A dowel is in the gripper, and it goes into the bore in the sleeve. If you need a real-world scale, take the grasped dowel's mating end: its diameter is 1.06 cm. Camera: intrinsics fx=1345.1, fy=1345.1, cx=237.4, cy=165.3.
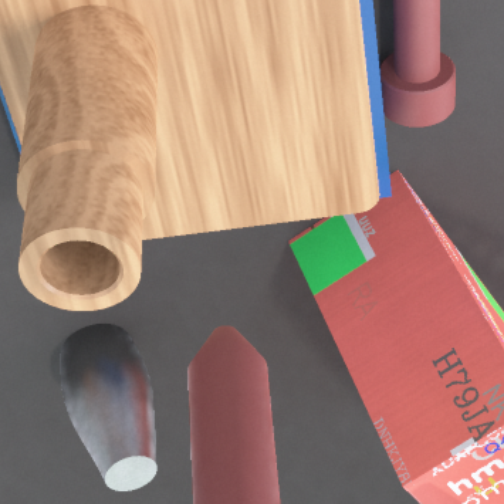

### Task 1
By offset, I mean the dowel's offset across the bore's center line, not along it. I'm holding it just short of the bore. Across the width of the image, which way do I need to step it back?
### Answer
To the left.
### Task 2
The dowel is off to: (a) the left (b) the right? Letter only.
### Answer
b
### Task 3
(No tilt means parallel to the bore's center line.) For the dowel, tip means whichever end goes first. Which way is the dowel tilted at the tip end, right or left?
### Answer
Left
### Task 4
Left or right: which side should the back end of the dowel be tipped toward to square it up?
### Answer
Left
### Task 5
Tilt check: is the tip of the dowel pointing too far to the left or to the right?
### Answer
left
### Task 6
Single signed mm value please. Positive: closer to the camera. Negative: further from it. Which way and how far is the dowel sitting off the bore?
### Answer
22
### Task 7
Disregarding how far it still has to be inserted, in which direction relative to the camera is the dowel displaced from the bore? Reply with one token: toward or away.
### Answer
toward
